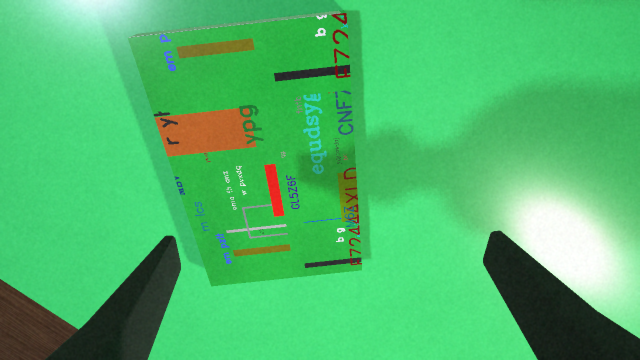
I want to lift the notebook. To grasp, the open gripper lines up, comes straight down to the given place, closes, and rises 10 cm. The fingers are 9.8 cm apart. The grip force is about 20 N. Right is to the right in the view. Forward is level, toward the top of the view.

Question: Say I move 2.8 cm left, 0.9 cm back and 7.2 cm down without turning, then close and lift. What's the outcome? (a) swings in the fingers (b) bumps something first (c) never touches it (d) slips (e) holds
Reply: e

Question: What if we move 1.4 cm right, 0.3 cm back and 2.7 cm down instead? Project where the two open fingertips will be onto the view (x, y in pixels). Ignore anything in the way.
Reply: [236, 210] and [488, 207]

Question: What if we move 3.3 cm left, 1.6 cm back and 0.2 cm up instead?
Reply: [83, 295] and [383, 289]

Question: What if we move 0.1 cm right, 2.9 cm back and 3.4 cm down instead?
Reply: [216, 252] and [440, 248]

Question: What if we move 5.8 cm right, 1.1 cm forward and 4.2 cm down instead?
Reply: [350, 157] and [586, 156]

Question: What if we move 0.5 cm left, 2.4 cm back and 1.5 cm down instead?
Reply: [187, 274] and [443, 269]

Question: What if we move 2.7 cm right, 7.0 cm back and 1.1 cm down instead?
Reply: [278, 359] and [499, 352]
